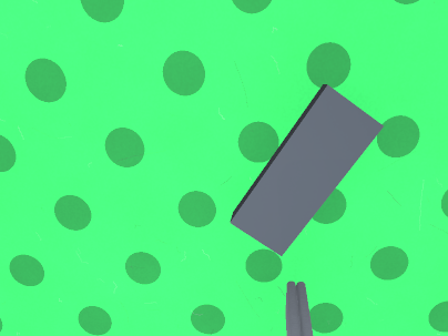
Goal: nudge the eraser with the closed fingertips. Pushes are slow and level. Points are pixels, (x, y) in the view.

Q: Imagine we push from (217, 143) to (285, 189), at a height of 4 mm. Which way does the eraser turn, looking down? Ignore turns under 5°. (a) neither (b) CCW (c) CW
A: b
